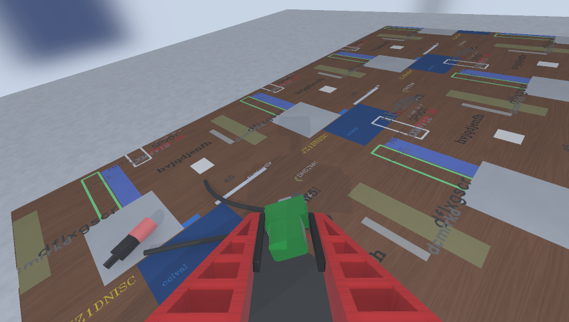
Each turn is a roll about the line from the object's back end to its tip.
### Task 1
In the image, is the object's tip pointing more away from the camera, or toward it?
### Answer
away

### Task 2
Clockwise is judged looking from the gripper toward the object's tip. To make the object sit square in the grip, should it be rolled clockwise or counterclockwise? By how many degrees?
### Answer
clockwise, 19°

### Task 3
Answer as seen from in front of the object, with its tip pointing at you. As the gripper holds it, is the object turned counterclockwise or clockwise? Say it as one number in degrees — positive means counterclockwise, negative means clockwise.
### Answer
-19
